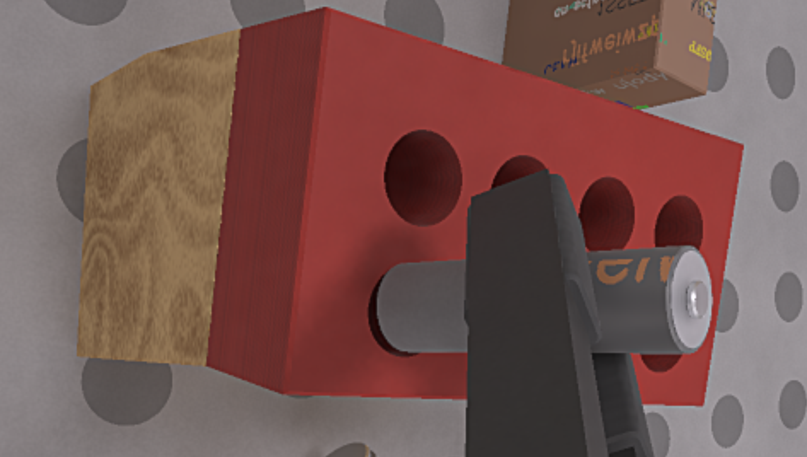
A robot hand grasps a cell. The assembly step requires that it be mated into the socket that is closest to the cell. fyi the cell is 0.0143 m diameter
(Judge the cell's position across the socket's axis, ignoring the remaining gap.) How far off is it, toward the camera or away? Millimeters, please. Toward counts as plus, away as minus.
+2.0 mm
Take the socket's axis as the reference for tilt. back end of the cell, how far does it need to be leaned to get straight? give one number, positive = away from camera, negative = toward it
-14°
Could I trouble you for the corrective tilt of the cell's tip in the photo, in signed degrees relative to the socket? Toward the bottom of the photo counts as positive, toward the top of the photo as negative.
-9°
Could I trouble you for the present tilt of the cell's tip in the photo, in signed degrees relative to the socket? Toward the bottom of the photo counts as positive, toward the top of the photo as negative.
+9°
